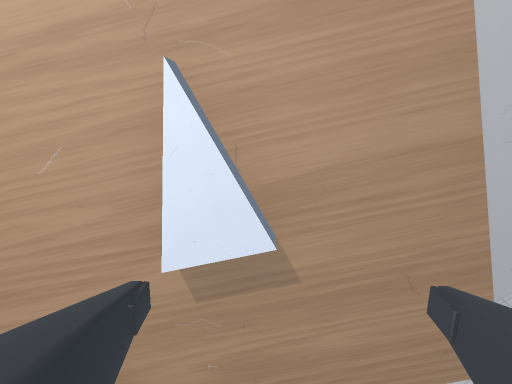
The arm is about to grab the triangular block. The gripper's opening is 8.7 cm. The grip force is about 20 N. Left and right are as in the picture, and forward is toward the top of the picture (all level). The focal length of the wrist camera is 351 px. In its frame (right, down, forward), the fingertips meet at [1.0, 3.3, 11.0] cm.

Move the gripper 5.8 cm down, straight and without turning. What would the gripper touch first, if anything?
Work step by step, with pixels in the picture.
Path of the gripper's tip: [288, 296] to [279, 232]
Height above the table: 7.1 cm to 1.3 cm
After 5.3 cm, a finger hits the triangular block at [182, 243].
Answer: The triangular block
